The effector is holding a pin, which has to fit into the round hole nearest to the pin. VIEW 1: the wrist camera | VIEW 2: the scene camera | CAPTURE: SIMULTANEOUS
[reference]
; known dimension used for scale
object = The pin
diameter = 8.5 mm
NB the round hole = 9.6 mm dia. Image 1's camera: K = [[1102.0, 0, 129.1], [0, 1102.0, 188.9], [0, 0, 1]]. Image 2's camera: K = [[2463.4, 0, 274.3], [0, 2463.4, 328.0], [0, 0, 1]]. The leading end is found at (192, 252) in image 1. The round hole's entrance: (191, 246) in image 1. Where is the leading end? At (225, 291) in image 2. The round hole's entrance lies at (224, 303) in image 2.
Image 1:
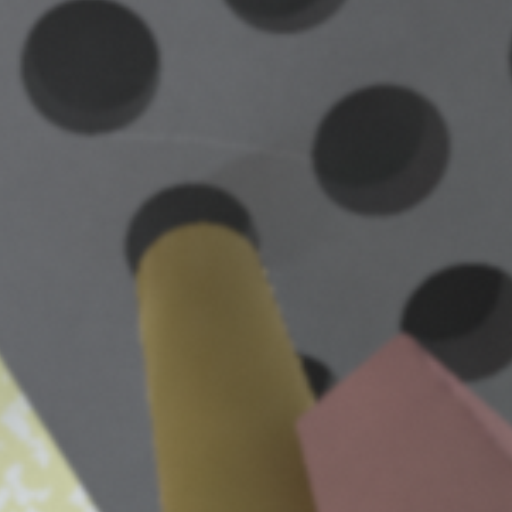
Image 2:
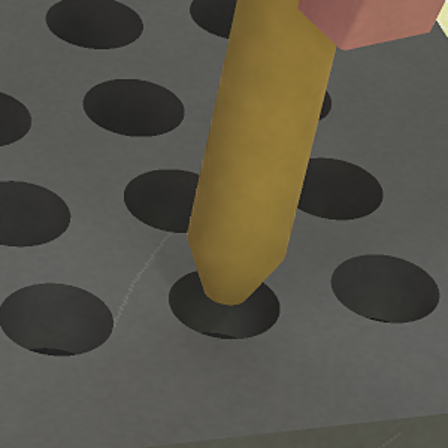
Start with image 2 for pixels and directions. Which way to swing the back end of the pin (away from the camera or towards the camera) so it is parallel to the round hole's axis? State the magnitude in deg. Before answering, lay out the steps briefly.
Leading end at (225, 291)
20 mm back along its center line: (271, 92)
If it were straight, that would be at (256, 96)
The difference has a component of 6.9 px away from the camera
At about 6.86 px/mm, that's 6.9 / 6.86 = 1.0 mm
Its back end leans asin(1.0 / 20) = 3° that way, so its leading end points towards the camera
Answer: 3° towards
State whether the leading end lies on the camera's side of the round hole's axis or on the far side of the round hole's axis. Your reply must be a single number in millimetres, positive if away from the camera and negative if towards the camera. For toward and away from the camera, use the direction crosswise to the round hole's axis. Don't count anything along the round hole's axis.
0.0
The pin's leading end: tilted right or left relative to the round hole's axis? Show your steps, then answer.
Leading end at (225, 291)
20 mm back along its center line: (271, 92)
If it were straight, that would be at (256, 96)
The difference has a component of 14.5 px right
At about 12.5 px/mm, that's 14.5 / 12.5 = 1.2 mm
Its back end leans asin(1.2 / 20) = 3° that way, so its leading end points left
Answer: left
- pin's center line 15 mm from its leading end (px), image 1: (218, 357)
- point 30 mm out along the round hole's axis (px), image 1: (219, 478)
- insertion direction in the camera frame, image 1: [0.01, -0.30, 0.95]
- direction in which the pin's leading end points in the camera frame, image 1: [-0.04, -0.35, 0.94]
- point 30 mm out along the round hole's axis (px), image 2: (271, 2)
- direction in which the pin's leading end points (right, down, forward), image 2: [-0.20, 0.79, 0.58]
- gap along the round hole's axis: 1.3 mm
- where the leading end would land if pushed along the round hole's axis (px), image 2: (223, 303)
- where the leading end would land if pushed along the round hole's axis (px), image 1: (191, 246)
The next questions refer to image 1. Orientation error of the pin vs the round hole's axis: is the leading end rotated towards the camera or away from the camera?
towards
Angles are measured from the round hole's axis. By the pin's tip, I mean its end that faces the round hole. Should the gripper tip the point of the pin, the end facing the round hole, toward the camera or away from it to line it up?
Away from it
